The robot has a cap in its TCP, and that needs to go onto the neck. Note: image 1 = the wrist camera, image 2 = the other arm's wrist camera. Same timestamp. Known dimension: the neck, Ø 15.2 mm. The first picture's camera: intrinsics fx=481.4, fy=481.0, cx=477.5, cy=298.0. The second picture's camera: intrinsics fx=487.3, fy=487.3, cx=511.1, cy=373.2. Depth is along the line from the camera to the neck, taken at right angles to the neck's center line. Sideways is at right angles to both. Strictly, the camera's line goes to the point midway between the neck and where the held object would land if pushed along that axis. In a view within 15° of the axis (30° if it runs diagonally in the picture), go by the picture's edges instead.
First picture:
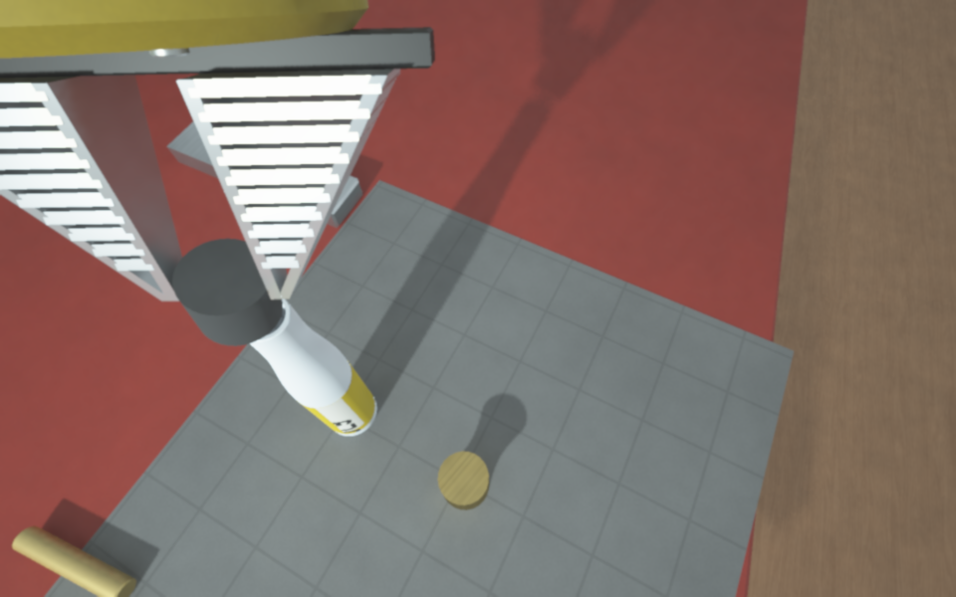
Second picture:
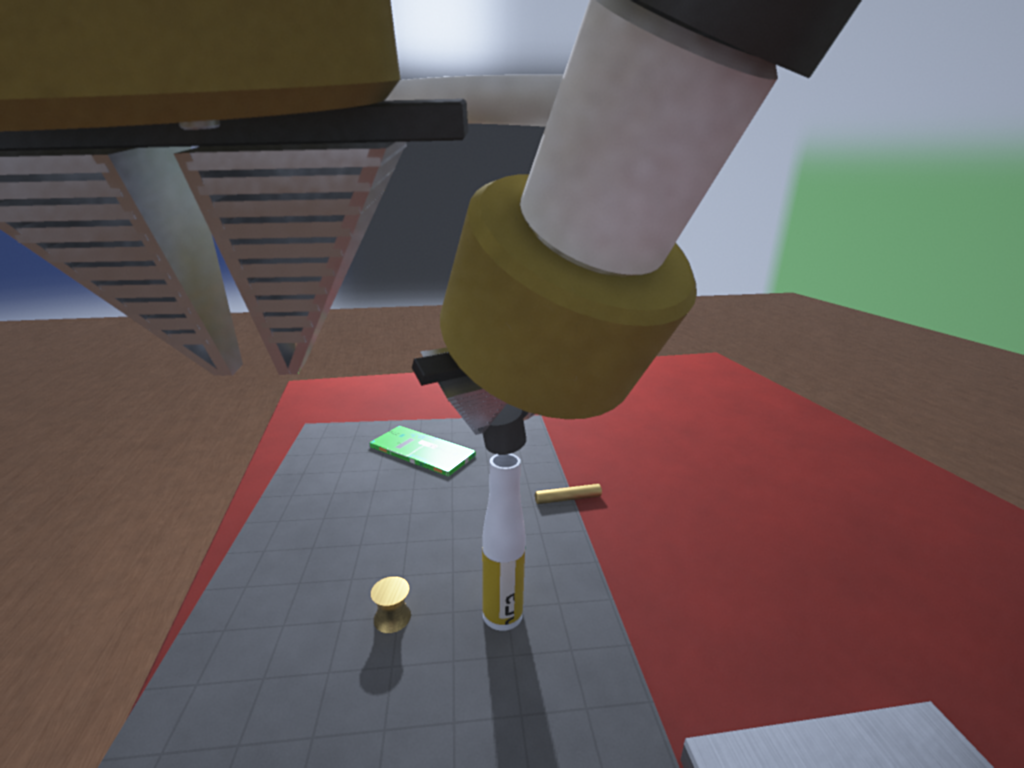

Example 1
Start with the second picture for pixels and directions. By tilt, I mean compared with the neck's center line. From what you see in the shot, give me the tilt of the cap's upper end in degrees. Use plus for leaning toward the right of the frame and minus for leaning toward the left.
-9°

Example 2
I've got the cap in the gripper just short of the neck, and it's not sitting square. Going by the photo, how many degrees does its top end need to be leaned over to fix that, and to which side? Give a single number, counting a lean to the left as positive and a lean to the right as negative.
-9°

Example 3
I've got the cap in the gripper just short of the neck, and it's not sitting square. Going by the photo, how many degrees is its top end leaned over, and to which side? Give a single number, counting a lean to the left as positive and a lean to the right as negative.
9°

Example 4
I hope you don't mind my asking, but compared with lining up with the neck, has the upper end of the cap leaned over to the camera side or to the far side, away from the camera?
Camera side

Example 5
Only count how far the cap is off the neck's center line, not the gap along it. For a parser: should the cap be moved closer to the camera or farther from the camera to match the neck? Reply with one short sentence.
It should be moved closer to the camera.

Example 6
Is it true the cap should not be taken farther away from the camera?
Yes
